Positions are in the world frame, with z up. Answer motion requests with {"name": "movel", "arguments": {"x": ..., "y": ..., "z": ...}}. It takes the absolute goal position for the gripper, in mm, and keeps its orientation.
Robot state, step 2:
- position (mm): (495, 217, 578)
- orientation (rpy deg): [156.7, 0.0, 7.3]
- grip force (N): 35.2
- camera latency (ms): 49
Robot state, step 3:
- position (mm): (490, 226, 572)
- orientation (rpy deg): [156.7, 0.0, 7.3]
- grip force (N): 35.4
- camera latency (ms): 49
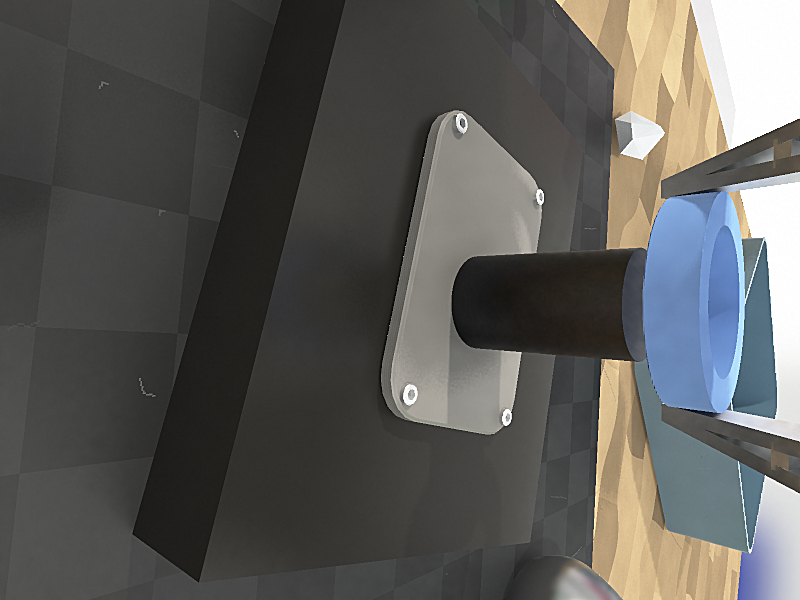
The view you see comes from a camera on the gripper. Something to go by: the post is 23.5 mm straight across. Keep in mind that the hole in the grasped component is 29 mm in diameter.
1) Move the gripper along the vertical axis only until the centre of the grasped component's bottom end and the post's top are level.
{"name": "movel", "arguments": {"x": 490, "y": 226, "z": 566}}
